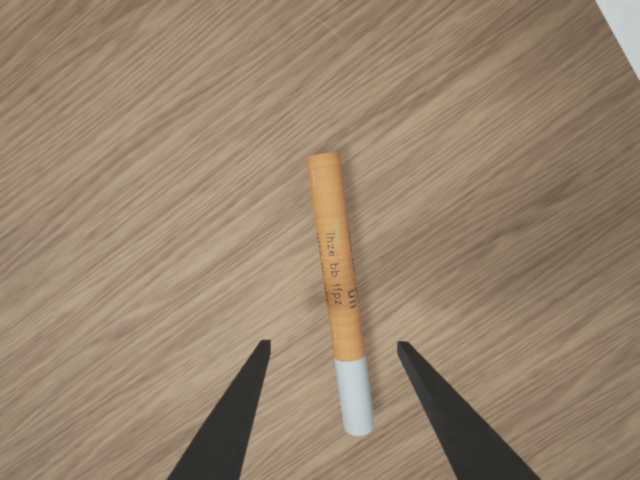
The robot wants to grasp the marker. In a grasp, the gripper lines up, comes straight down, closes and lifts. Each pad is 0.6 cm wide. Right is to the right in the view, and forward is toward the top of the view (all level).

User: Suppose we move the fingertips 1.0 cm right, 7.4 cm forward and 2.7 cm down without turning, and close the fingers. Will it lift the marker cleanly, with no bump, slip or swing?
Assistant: Yes.
